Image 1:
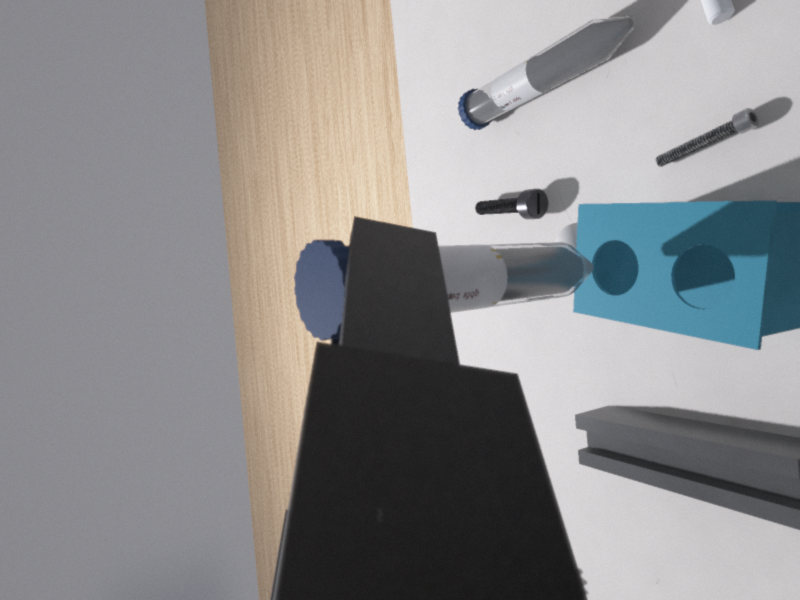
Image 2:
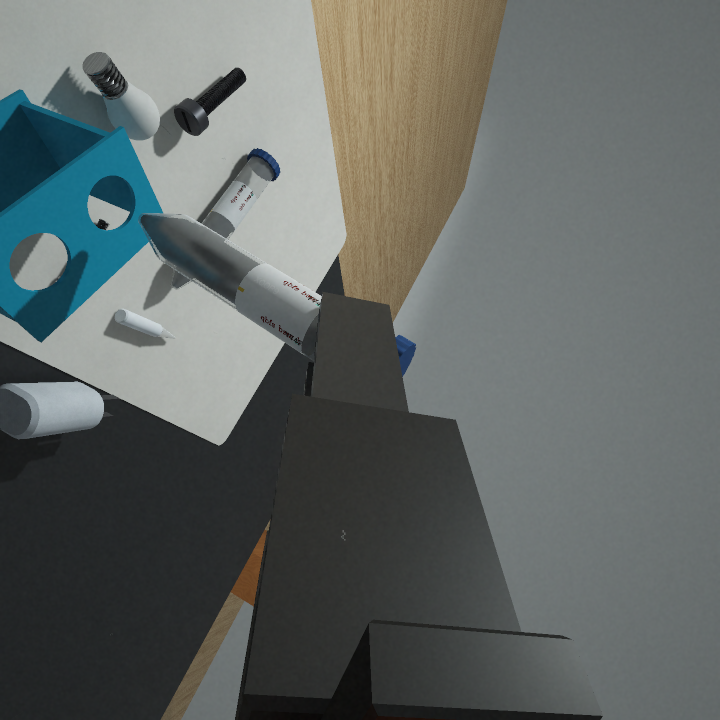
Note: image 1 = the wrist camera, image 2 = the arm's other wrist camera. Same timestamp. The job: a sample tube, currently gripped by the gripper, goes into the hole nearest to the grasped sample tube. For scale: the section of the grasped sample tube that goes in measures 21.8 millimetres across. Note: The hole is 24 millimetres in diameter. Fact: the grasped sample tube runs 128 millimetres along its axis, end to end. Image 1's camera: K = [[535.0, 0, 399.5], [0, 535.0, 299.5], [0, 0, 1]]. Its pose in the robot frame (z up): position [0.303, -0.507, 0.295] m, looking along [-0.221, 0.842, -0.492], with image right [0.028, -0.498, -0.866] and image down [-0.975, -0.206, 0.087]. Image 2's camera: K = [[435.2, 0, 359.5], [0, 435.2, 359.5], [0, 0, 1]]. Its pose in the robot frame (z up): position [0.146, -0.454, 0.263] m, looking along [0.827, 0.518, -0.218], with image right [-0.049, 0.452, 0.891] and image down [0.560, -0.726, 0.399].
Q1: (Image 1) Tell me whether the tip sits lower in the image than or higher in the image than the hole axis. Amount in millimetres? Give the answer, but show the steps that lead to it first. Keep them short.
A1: Tip at (587, 267), hole at (614, 267)
Gap along the axis ≈ 16.5 mm
Pushed straight in, it lands at (614, 265)
Its miss has a component of 2.6 px up in the image
Scale that way ≈ 2.32 px/mm
Offset = 2.6 / 2.32 = 1.1 mm
So: Higher, 1.1 mm
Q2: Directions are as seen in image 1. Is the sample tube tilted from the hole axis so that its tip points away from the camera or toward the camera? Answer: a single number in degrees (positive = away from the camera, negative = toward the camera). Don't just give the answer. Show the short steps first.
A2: If it were straight, the sample tube would be seen about 41° from end-on
It's seen about 33° from end-on
Its tail end leans 41 - 33 = 8° toward the camera, so its tip points away from the camera
So: 8
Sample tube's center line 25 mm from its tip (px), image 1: (550, 270)
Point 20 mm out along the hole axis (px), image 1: (581, 270)
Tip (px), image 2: (143, 218)
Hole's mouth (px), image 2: (112, 204)
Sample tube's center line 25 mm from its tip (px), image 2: (185, 245)
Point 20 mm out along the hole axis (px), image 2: (149, 219)
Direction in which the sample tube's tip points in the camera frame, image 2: [-0.81, -0.52, 0.27]
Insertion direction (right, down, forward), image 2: [-0.89, -0.40, 0.22]
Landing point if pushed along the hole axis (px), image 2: (114, 206)
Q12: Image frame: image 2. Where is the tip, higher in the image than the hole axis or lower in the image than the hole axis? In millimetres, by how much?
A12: Lower, 0.6 mm
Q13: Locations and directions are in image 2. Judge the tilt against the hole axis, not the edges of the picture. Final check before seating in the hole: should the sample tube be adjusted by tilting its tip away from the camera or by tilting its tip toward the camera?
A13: It should be adjusted by tilting its tip 4° toward the camera.
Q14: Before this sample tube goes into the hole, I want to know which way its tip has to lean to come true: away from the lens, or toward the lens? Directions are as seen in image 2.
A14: Toward the lens
